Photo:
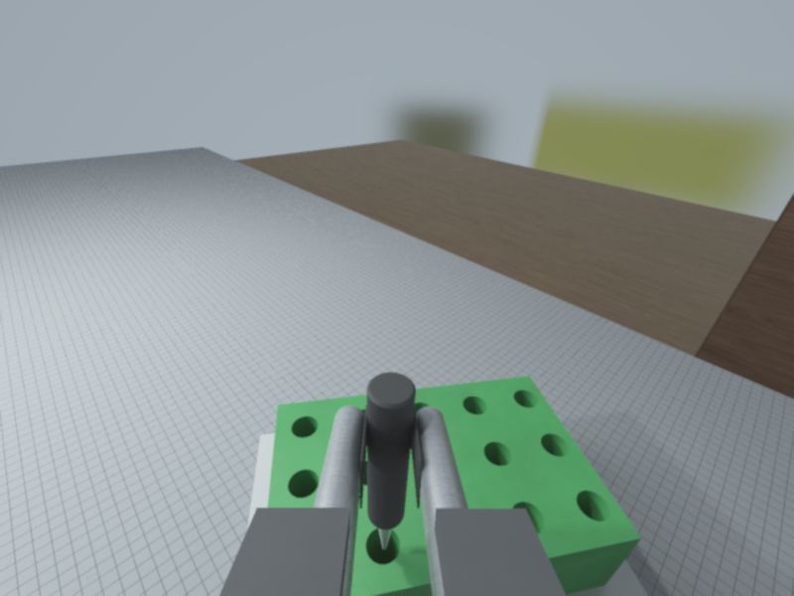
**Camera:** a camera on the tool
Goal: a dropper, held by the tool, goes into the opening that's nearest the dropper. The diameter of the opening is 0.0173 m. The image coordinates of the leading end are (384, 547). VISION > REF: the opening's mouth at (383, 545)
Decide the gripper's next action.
It's lined up and straight, so slide it straight in.
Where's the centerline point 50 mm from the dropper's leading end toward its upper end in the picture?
(387, 489)
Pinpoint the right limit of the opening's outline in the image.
(400, 545)
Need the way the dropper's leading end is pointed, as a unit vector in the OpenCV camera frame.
[-0.04, 0.85, 0.53]
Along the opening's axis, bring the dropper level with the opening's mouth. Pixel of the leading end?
(384, 550)
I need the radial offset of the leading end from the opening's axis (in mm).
2.4 mm
